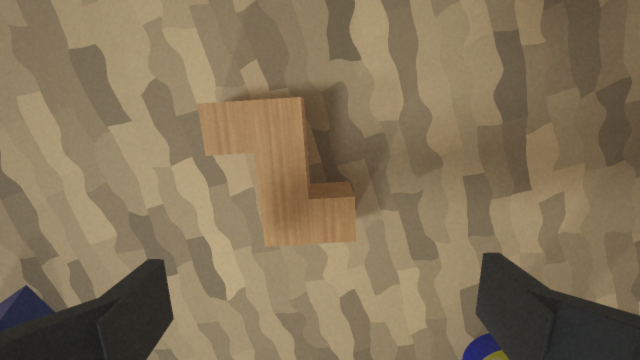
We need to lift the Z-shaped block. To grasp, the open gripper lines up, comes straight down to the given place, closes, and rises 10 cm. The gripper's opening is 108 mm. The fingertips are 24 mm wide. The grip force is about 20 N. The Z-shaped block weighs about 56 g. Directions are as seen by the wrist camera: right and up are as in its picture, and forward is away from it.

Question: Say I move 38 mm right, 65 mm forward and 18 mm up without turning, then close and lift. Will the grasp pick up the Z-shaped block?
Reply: No.
